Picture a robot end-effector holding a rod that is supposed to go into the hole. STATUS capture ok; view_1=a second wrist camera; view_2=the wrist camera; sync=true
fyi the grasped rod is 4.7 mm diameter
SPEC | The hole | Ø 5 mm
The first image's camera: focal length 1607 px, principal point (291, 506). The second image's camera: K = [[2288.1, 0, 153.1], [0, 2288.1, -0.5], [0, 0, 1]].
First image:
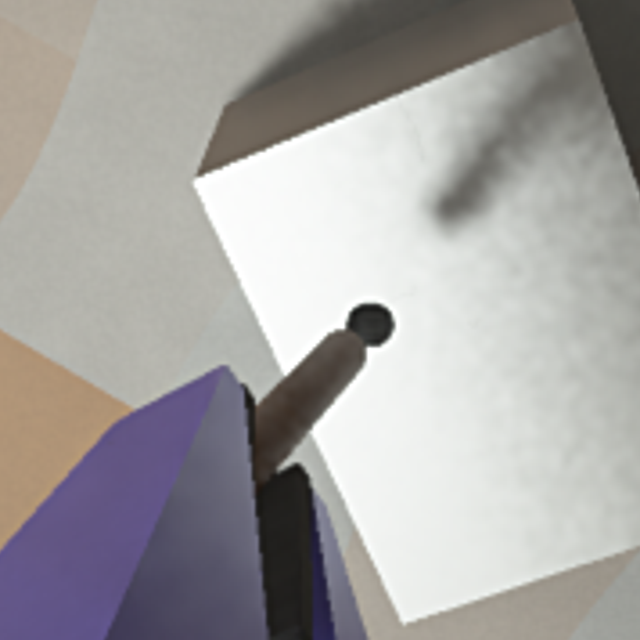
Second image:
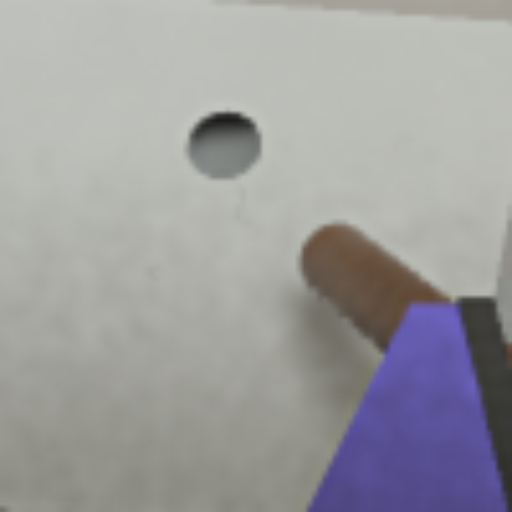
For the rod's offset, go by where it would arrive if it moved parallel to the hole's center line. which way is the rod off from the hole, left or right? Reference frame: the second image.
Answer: right

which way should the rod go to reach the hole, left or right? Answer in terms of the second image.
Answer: left

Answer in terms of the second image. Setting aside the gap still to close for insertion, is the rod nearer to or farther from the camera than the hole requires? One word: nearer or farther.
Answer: farther

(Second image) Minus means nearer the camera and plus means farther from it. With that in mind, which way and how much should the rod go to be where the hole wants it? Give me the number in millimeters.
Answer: -2 mm

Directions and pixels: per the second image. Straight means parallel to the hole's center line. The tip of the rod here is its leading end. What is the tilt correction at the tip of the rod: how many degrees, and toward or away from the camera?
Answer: 4.9° toward the camera

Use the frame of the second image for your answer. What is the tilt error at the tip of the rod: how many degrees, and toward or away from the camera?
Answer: 4.9° away from the camera

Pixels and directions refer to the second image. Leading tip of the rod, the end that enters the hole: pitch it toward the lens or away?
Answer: Toward the lens

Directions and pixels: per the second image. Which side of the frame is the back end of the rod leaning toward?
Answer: Right
